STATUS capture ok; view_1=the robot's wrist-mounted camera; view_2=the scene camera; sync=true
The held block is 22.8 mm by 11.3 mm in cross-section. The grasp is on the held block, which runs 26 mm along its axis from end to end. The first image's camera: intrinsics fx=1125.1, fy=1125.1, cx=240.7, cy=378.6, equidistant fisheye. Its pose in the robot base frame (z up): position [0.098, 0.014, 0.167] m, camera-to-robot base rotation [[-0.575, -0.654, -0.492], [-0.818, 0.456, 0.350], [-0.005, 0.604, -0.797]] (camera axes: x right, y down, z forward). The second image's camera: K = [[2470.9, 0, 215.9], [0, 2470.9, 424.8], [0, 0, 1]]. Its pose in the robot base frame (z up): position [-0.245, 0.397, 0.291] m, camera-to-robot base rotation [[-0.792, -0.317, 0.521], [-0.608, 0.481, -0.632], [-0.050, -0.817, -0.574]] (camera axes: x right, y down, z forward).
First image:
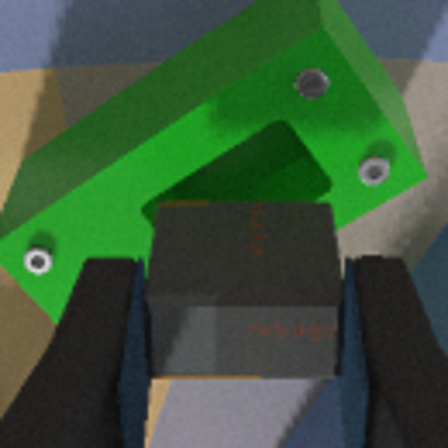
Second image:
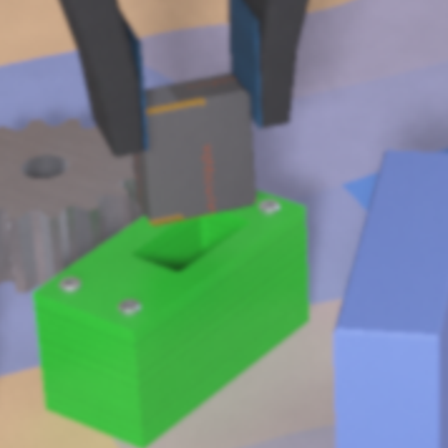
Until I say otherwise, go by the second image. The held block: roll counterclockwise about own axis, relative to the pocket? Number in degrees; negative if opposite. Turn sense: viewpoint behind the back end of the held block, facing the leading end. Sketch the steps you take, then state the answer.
Across its leading end, its midline runs from [147, 216] to [245, 196]
Matched to the pocket, that would run from [164, 227] to [228, 186]
So it's rolled about 35° clockwise
Answer: -35
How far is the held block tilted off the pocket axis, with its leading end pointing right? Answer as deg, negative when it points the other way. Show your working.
Leading end at [196, 206]
20 mm back along its center line: [189, 117]
If it were straight, that would be at [191, 119]
The difference has a component of 1.4 px left
At about 4.98 px/mm, that's 1.4 / 4.98 = 0.3 mm
Its back end leans asin(0.3 / 20) = 1° that way, so its leading end points right
Answer: 1
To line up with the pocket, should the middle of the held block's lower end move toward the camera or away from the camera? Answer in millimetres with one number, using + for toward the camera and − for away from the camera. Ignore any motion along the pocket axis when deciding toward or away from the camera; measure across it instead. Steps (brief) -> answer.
The second image: leading end at [196, 206], pocket at [191, 238]
The first image: leading end at [244, 237], pocket at [236, 197]
Let g be the gap along the axis, d the offset away from the second image's camera, and s the offset to the right in the second image
s ≈ 1.6 mm
In the second image it looks 6.4 mm out along the axis: 0.86 g + 0.51 d = 6.4
In the first image it looks 5.3 mm out along the axis: 0.47 g - 0.86 d + 0.21 s = 5.3
Solving: g = 8.2 mm, d = -1.3 mm
Answer: -1.3
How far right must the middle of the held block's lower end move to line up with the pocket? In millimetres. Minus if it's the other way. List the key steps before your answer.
Leading end at [196, 206], pocket at [191, 238]
Gap along the axis ≈ 8.2 mm
Pushed straight in, it lands at [199, 240]
Its miss has a component of 7.8 px right
Scale that way ≈ 4.82 px/mm
Offset = 7.8 / 4.82 = 1.6 mm
Answer: -1.6
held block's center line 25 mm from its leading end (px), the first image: [244, 337]
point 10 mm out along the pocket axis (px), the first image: [235, 233]
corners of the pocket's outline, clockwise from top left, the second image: [129, 255], [202, 204], [251, 221], [179, 273]
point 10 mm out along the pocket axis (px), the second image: [188, 196]
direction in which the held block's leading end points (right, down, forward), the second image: [0.07, 0.84, 0.53]
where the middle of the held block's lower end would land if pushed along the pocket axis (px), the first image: [245, 208]
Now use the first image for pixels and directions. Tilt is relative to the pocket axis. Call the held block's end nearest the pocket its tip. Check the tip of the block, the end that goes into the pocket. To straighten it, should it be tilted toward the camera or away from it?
Toward the camera
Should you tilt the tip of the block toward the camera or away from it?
toward
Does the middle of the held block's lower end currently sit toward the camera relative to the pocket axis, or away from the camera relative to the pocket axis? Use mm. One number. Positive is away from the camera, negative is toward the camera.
1.6
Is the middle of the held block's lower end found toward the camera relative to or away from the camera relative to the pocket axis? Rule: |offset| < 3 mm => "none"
none
